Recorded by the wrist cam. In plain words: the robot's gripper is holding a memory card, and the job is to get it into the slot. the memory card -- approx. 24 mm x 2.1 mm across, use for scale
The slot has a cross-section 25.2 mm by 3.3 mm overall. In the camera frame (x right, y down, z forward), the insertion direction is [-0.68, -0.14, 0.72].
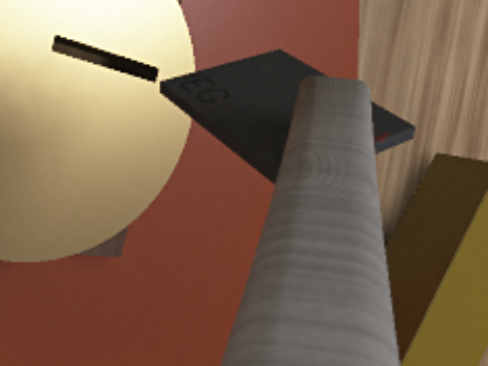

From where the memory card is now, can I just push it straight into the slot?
Not yet. Swing the memory card's tail end 18° up in the image, pivoting on its leading end. Roll it 30° clockwise, as seen from its tail end. Then slide it straight in.

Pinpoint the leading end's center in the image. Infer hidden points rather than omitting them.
(222, 69)

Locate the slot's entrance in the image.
(108, 60)

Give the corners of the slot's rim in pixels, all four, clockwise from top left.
(55, 34), (159, 68), (155, 83), (51, 50)

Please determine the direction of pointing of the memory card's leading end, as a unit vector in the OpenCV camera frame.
[-0.59, -0.45, 0.67]

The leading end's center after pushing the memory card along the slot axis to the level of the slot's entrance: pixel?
(110, 58)

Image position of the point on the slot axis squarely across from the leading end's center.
(220, 71)
